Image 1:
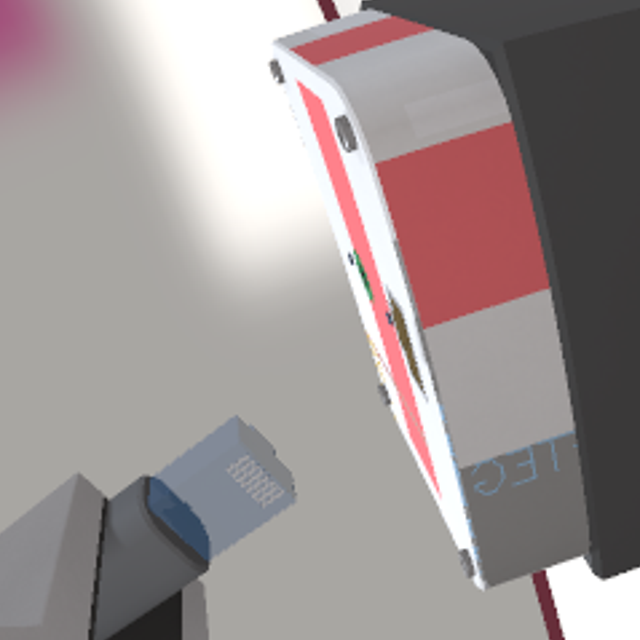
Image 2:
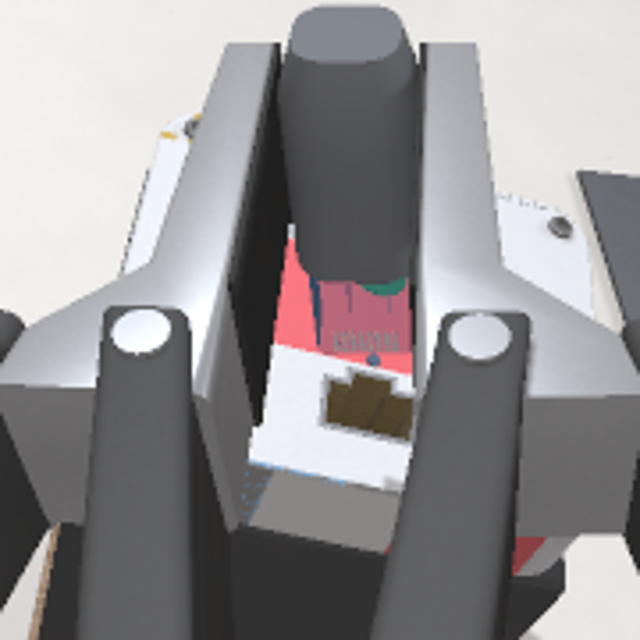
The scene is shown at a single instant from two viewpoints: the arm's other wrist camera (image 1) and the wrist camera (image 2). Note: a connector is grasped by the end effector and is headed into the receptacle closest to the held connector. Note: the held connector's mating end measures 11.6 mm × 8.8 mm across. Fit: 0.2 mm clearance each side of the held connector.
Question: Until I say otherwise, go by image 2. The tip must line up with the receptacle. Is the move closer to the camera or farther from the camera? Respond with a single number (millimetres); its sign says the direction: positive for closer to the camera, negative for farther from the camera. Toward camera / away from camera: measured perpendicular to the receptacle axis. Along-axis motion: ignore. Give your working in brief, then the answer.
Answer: Image 2: tip at (368,334), receptacle at (369,410)
Image 1: tip at (267,457), receptacle at (407,343)
Let g be the gap along the axis, d the offset away from image 2's camera, and s the offset to the right in image 2
s ≈ -4.7 mm
In image 2 it looks 8.1 mm out along the axis: 0.61 g + 0.79 d + 0.02 s = 8.1
In image 1 it looks 21.2 mm out along the axis: 0.99 g + 0.08 d - 0.09 s = 21.2
Solving: g = 21.5 mm, d = -6.2 mm
Answer: -6.2
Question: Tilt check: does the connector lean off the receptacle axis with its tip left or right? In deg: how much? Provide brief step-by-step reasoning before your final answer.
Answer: Tip at (368,334)
30 mm back along its center line: (353,142)
If it were straight, that would be at (452,166)
The difference has a component of 98.6 px left
At about 9.55 px/mm, that's 98.6 / 9.55 = 10.3 mm
Its rear end leans asin(10.3 / 30) = 20° that way, so its tip points right
Answer: Right, 20°
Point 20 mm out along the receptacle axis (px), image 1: (258,395)
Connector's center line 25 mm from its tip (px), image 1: (122,560)
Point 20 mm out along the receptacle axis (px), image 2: (416,325)
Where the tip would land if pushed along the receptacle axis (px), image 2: (321,427)
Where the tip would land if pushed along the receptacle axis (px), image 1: (428,402)
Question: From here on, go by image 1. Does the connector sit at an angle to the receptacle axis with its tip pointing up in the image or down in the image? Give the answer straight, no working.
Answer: Up
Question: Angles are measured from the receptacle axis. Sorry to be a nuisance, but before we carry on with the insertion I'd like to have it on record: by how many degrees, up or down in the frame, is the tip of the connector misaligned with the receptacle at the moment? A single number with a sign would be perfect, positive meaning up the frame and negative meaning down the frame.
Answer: +16°
